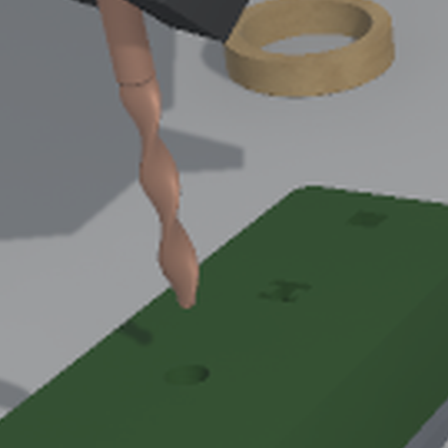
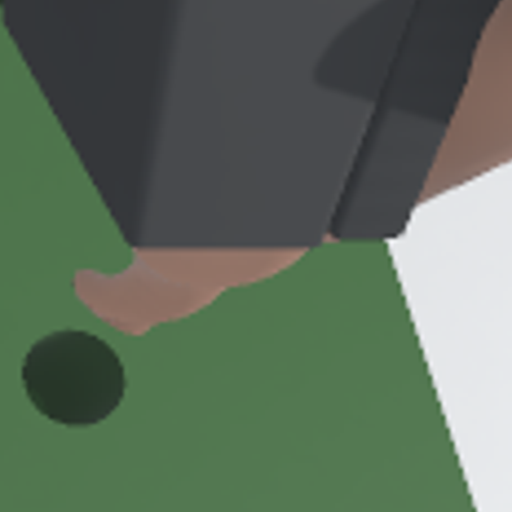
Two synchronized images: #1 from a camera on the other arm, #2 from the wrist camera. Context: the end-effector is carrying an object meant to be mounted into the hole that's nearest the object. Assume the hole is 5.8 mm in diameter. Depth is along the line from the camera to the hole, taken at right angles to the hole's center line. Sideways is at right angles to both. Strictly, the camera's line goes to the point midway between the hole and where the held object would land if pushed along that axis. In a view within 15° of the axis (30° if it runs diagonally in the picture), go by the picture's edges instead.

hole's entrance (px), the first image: (186, 375)
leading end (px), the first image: (187, 300)
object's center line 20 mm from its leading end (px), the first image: (155, 164)
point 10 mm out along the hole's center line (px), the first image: (180, 307)
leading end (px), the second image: (111, 302)
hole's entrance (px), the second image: (73, 377)
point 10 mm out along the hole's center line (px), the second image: (131, 341)
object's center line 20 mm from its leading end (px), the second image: (224, 238)
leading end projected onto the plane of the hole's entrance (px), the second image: (54, 340)
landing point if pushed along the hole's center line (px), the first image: (192, 366)
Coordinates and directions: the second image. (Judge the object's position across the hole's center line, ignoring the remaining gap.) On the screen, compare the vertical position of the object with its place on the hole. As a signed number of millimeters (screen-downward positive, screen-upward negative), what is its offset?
-2 mm
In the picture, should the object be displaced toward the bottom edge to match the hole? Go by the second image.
Yes
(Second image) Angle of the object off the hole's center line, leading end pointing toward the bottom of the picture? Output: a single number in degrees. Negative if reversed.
-5
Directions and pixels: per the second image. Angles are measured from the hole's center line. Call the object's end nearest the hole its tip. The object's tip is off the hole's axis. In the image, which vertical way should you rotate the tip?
Down
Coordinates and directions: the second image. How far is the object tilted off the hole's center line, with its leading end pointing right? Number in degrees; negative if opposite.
4
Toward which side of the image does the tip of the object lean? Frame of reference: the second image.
Right
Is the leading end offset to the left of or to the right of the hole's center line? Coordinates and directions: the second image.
left
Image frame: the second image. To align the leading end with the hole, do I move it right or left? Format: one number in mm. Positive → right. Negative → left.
1
